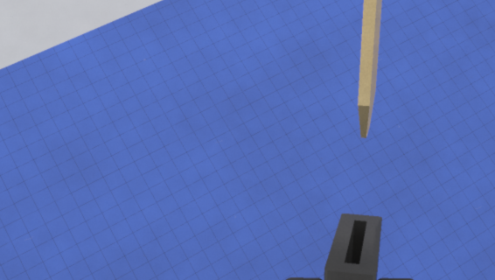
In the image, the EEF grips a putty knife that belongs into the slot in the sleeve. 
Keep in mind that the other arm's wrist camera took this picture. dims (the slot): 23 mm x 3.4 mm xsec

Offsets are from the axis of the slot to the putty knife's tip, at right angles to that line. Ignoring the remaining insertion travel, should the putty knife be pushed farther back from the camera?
No.
